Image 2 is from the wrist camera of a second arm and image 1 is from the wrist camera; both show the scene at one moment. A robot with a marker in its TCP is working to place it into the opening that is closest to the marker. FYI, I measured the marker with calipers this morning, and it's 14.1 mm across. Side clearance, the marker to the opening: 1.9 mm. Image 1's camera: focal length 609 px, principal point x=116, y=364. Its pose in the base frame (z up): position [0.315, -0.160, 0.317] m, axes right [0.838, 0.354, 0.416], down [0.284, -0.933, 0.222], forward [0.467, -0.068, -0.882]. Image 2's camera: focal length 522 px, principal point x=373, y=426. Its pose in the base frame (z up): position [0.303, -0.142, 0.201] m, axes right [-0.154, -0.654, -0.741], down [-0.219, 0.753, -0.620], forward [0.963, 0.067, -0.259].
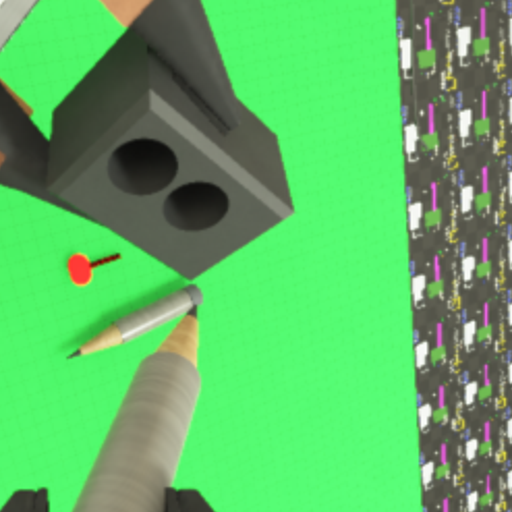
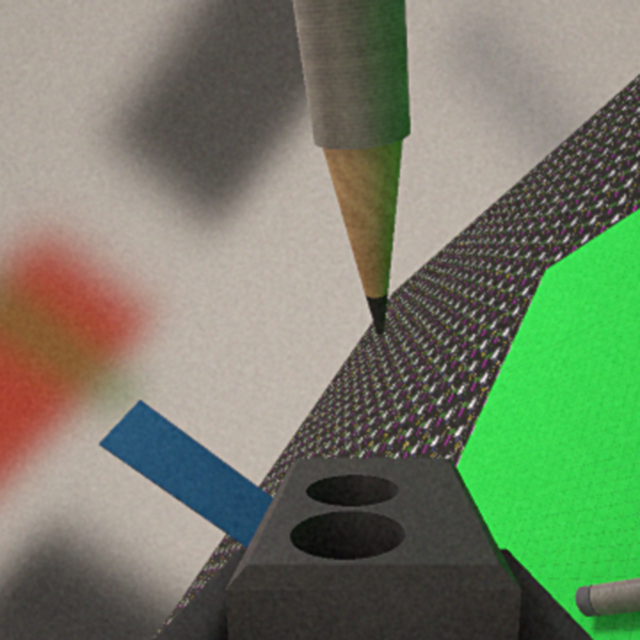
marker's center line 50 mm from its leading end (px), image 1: x=148, y=432
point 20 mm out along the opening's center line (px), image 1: x=201, y=263
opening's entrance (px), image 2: x=352, y=489

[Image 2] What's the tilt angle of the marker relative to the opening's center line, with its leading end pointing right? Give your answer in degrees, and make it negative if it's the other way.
6

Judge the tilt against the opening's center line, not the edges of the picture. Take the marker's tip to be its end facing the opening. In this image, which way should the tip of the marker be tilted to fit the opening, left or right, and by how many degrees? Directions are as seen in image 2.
Left, 6 degrees

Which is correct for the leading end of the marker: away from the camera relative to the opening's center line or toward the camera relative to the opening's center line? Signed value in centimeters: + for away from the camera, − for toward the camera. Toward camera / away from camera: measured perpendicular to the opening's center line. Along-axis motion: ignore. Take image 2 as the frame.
0.21

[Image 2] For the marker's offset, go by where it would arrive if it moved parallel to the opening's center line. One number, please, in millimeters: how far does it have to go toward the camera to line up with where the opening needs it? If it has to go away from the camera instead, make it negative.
+2.1 mm
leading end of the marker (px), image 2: x=380, y=332
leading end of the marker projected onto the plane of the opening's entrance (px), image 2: x=379, y=485
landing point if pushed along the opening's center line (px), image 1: x=186, y=222

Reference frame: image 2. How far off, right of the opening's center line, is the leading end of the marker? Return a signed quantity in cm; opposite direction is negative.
0.53

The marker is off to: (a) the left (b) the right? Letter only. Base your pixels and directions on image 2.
b
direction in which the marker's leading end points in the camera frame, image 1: [0.28, -0.54, 0.79]
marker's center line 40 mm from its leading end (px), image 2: x=356, y=74

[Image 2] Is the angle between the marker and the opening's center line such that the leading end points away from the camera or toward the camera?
away
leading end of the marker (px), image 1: x=195, y=307
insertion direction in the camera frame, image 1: [-0.01, -0.85, 0.53]
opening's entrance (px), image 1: x=195, y=207
